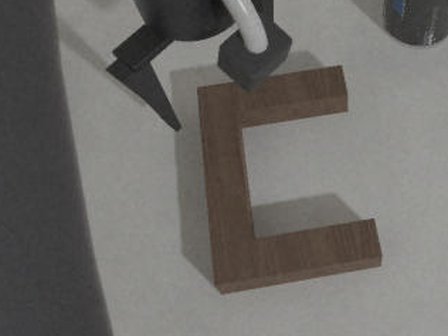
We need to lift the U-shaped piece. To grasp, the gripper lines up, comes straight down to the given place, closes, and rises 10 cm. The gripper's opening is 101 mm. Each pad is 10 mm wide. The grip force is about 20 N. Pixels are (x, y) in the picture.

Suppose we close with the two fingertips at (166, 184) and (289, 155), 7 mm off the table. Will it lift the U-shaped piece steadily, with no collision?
Yes.
